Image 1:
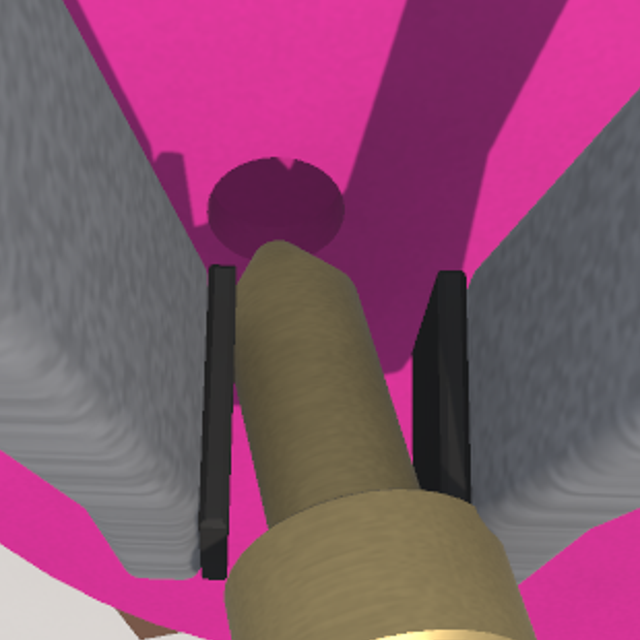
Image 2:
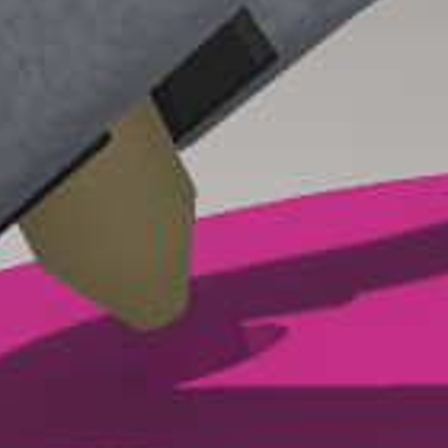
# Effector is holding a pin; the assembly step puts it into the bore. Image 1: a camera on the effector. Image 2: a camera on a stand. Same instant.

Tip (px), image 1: [275, 257]
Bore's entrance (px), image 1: [275, 211]
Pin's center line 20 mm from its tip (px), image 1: [320, 425]
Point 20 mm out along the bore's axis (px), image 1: [273, 375]
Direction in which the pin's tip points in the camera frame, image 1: [-0.12, -0.75, 0.65]
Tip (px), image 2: [161, 315]
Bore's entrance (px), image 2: [202, 356]
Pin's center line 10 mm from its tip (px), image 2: [98, 190]
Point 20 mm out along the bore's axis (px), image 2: [111, 79]
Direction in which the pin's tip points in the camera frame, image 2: [0.40, 0.84, 0.36]
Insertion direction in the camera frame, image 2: [0.29, 0.93, 0.23]
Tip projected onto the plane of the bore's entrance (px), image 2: [176, 359]
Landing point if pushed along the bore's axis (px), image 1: [275, 232]

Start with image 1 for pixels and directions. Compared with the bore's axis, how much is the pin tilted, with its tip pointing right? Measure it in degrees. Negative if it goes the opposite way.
-11

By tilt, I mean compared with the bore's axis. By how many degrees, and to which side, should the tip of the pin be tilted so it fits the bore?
11° to the right

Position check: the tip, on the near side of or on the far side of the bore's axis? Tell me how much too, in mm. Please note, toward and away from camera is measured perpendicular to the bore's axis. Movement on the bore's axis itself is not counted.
2 mm to the far side

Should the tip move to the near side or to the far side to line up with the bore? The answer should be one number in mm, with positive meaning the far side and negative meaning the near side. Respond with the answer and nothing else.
-2

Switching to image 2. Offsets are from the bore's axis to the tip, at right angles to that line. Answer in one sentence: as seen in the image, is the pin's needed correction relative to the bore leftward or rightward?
Its needed correction is rightward.

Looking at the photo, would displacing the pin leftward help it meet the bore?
No
